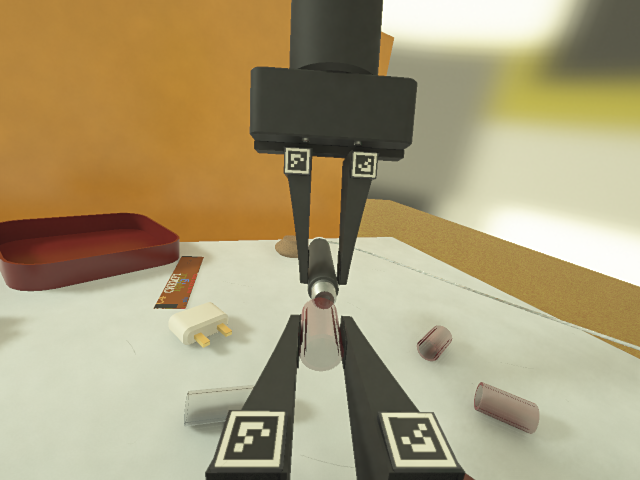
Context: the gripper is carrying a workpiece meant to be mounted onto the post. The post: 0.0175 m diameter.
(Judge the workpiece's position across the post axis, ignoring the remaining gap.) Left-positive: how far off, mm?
4 mm
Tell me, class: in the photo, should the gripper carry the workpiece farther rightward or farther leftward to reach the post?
It should carry it farther rightward.
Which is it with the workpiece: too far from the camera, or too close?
Too far from the camera, 3 mm.
